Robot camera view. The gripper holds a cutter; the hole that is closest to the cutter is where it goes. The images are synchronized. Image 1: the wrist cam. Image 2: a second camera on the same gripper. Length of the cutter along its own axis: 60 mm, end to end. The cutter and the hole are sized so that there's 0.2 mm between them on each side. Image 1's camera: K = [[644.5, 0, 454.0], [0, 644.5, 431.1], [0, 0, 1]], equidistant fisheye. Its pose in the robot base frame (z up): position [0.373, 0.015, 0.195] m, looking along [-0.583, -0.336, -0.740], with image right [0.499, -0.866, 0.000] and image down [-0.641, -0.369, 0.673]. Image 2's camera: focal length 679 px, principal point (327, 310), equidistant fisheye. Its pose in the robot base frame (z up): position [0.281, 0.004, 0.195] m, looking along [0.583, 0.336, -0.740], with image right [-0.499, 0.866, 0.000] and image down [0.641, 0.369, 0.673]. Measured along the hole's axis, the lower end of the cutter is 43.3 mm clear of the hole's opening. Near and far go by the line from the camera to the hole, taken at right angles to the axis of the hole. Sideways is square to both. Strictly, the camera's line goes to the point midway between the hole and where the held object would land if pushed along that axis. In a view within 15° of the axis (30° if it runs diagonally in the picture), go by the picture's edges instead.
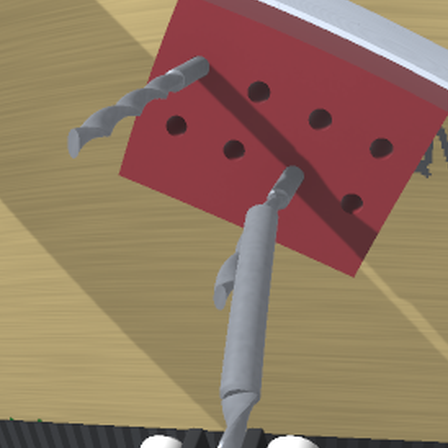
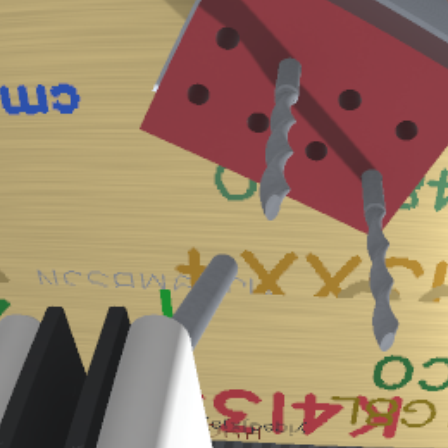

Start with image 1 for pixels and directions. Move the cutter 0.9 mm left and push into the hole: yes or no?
No. Tilt the cutter's tail end 15.0° left and 8.9° closer to the camera, pivoting on its leading end. Then make that move, and slide it straight in.
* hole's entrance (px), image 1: (320, 119)
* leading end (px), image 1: (262, 215)
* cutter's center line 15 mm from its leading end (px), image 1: (249, 305)
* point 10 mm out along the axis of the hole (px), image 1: (309, 135)
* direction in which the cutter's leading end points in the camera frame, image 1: [-0.11, -0.85, 0.52]
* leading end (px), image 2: (224, 266)
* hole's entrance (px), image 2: (258, 122)
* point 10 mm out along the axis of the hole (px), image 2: (253, 148)
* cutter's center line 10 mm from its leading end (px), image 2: (204, 298)
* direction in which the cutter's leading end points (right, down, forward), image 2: [0.11, -0.44, 0.89]
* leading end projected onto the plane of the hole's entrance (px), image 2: (253, 121)
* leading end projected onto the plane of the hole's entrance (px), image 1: (325, 121)
